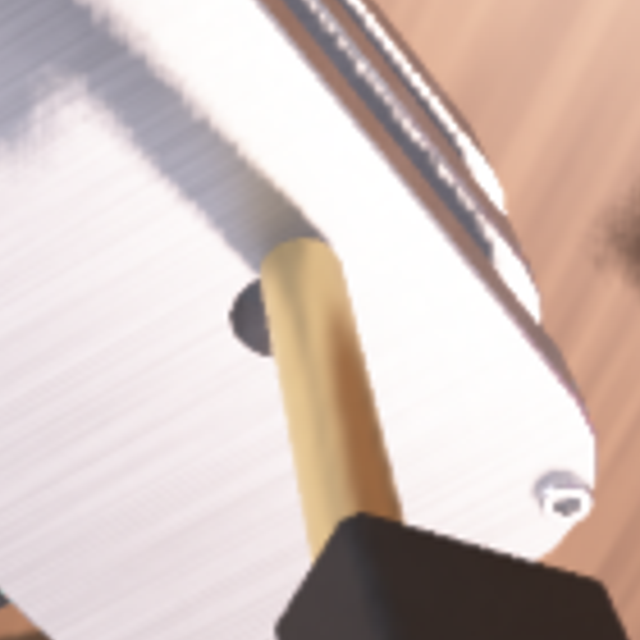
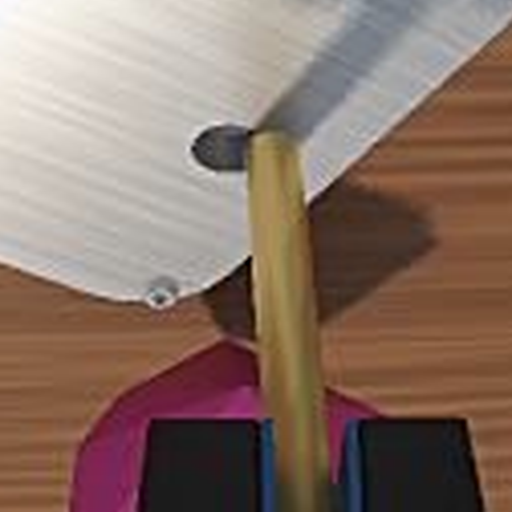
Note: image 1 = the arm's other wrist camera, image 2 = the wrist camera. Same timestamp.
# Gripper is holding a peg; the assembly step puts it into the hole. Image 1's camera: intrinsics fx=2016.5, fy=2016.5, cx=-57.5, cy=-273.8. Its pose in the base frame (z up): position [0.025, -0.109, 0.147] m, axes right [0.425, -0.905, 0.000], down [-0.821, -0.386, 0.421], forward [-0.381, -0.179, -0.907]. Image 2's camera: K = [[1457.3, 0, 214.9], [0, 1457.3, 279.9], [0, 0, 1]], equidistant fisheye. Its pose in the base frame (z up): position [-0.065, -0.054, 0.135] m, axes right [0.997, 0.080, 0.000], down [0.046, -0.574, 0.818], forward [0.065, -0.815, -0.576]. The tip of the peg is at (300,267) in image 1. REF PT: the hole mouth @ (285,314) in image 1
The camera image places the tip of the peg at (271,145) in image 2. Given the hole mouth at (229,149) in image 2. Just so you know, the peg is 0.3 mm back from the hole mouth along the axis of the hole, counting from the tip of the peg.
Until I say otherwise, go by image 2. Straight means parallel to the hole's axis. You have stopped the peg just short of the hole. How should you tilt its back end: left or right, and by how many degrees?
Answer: Left, 2°

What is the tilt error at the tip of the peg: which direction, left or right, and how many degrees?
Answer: Left, 2°

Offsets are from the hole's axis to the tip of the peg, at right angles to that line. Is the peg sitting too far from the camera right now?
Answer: No

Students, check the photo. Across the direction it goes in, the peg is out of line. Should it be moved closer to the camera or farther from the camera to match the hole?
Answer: Farther

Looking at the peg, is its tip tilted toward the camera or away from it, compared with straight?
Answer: away

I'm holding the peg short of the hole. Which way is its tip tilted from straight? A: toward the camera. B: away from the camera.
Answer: B

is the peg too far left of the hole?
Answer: no

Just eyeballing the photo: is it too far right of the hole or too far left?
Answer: It's too far right.
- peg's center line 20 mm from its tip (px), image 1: (343,469)
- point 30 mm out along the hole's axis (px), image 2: (231,390)
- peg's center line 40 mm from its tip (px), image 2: (299,471)
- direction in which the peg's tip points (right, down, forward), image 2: [-0.04, -0.79, 0.62]
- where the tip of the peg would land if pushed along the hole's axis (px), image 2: (271,143)
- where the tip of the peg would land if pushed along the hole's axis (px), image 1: (299,264)

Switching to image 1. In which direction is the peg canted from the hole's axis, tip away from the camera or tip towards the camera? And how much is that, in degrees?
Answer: away, 4 degrees

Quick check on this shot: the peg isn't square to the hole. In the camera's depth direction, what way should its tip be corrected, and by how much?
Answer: Toward the camera, 4°

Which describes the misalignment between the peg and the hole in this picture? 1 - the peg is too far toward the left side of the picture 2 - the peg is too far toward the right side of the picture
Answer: 2

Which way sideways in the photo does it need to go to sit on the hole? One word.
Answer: left
